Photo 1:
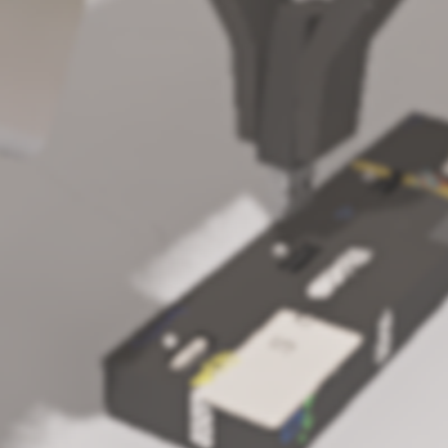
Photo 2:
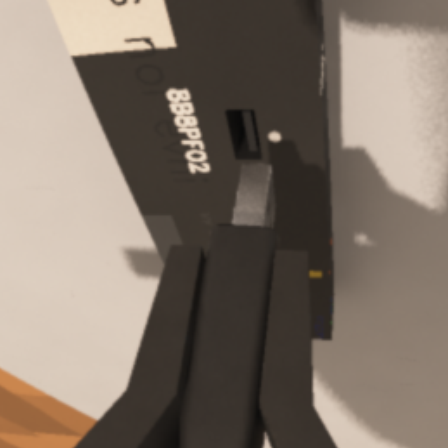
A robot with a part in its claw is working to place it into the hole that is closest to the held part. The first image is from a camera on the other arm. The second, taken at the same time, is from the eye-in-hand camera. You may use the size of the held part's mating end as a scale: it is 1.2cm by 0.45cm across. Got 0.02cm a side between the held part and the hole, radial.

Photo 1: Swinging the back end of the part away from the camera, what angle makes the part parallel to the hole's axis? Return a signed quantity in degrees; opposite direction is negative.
-5
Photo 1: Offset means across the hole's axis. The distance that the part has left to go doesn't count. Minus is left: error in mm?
-3 mm
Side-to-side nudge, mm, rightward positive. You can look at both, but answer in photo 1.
3 mm
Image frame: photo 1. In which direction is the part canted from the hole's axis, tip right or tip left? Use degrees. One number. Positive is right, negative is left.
-5
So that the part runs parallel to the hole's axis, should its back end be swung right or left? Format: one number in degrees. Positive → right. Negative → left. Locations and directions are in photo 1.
-5
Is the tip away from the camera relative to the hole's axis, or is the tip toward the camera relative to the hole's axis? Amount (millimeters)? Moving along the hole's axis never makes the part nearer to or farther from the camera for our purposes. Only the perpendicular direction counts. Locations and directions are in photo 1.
Away, 2 mm
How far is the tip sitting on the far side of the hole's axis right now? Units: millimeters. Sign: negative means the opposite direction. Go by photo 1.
2
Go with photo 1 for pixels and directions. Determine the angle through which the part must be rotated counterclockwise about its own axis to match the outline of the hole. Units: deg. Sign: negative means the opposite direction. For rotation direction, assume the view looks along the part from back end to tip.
3
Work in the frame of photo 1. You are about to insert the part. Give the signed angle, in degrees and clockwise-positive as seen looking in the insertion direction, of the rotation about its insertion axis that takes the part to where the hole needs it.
-3°
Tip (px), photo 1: x=288, y=209
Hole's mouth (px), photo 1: x=301, y=257
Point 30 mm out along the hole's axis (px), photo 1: x=305, y=131
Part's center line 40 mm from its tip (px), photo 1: x=309, y=29
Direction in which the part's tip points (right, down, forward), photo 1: [-0.10, 0.87, 0.48]
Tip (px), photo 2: x=259, y=184
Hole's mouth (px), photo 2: x=244, y=135
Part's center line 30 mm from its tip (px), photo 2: x=234, y=368
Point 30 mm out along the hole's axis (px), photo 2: x=219, y=289
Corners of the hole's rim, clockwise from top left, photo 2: x=224, y=109, x=254, y=109, x=262, y=159, x=235, y=160
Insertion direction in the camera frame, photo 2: [0.09, -0.85, 0.52]
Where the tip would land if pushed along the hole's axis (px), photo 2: x=266, y=136
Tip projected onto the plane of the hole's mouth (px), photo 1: x=286, y=252
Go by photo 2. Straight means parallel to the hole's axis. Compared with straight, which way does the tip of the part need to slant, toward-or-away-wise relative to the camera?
Away from the camera
